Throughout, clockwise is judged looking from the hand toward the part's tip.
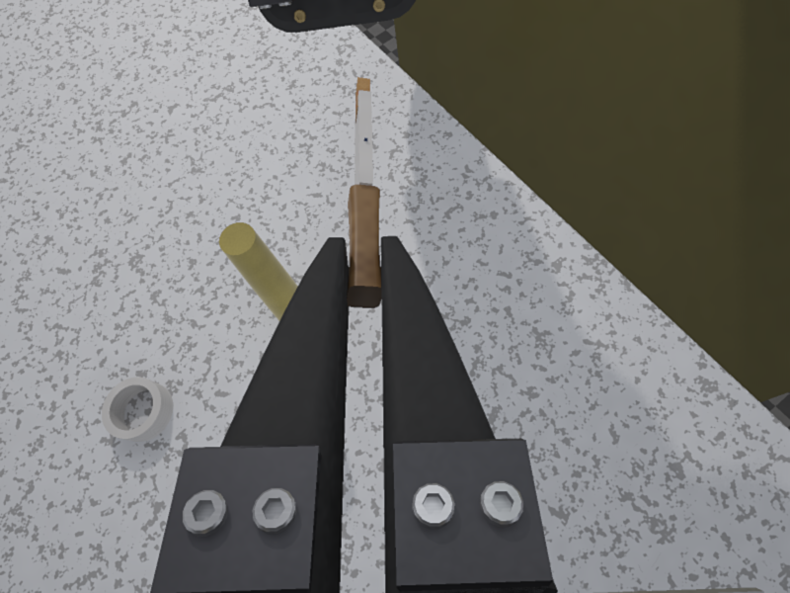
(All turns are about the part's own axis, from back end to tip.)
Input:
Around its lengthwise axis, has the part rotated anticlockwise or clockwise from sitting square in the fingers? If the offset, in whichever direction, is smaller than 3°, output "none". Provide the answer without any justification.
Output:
Clockwise
